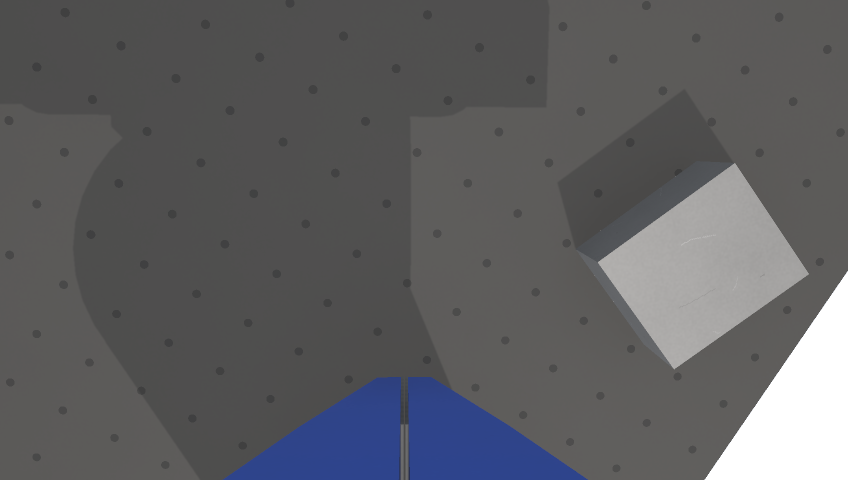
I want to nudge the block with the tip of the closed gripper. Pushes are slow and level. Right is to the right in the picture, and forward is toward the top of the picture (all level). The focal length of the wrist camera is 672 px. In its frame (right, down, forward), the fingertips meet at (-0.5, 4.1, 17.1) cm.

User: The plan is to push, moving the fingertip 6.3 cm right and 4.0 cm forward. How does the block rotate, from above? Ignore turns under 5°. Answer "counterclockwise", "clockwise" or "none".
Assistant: clockwise
